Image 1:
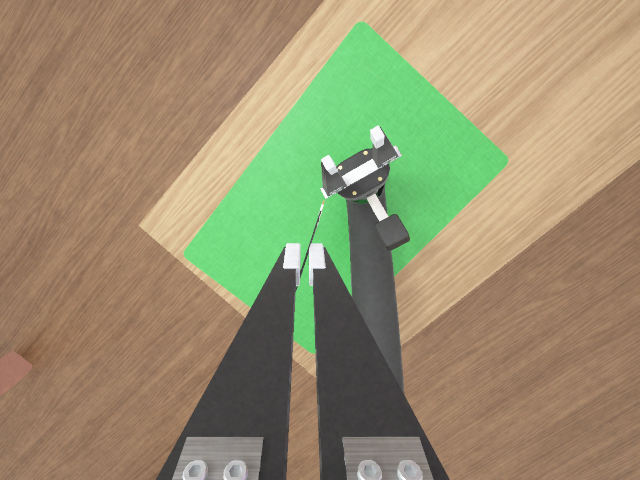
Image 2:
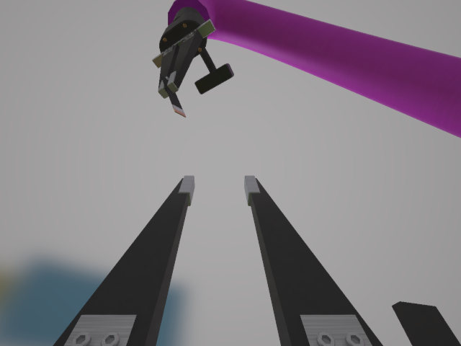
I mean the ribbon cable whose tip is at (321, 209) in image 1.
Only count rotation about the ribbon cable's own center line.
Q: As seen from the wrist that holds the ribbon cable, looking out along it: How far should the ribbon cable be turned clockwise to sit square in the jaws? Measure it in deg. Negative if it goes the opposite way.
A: -10.0
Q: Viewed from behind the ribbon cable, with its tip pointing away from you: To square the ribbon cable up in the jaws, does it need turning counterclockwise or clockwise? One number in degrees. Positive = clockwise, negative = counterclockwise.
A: -10.0
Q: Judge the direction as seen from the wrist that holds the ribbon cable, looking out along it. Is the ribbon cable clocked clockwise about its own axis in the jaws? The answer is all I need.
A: yes
